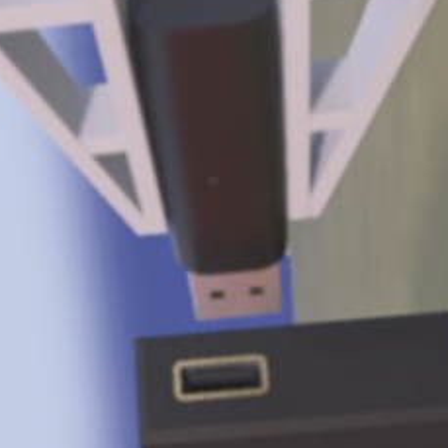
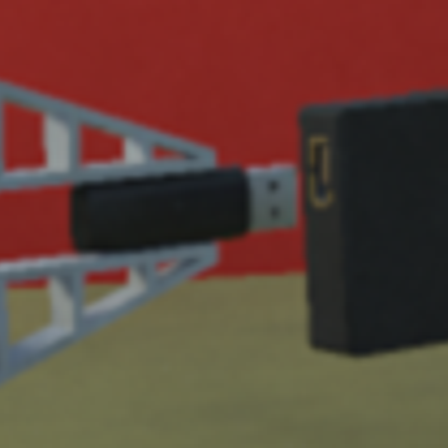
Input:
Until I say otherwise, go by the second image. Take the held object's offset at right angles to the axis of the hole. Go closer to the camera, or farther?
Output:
Farther.

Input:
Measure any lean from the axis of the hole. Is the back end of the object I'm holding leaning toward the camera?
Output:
Yes.

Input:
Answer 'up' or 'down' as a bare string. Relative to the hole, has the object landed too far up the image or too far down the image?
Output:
down

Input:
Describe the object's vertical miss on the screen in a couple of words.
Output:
Too far down

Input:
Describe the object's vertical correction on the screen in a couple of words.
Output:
Move it up
